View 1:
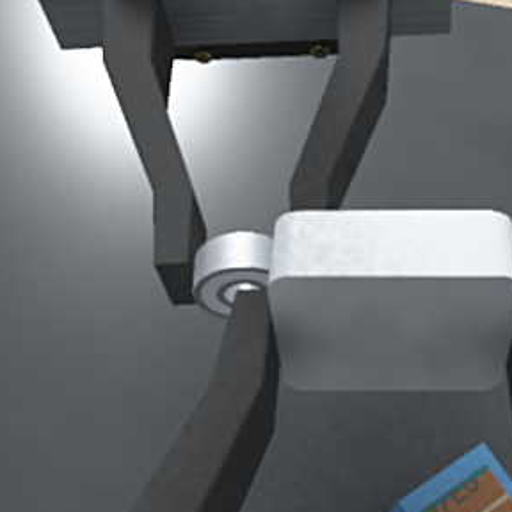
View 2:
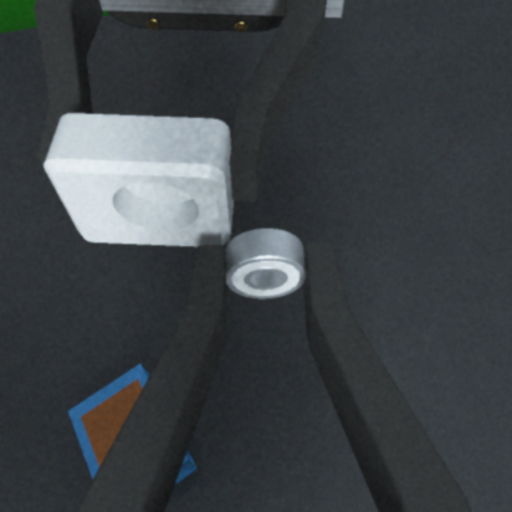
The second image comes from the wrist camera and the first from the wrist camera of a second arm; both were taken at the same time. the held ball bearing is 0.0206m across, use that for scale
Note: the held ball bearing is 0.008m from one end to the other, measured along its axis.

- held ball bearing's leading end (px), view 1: (244, 294)
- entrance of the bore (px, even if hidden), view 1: (374, 259)
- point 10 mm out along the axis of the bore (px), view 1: (374, 220)
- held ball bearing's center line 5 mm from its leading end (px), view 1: (244, 274)
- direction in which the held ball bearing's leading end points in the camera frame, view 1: [0.10, 0.80, -0.59]
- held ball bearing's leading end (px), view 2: (264, 251)
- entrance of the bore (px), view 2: (156, 207)
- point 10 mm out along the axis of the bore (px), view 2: (149, 243)
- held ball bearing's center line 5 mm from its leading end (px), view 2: (265, 267)
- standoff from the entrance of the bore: 3 mm
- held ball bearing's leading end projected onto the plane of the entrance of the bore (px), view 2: (264, 242)
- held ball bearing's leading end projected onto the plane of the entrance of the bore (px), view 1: (242, 305)

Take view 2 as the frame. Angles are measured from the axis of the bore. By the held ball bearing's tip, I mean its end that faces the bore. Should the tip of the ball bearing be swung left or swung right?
It should be swung right.

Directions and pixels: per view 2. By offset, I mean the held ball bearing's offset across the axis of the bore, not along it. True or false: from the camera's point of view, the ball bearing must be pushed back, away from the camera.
False

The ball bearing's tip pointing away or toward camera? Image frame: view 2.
away

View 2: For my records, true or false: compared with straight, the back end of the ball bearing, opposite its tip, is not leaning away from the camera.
True

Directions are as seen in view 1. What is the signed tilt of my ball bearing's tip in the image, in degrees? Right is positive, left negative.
6°

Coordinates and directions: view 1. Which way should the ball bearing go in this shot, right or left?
It should go right.

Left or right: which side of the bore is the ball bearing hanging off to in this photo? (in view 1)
left
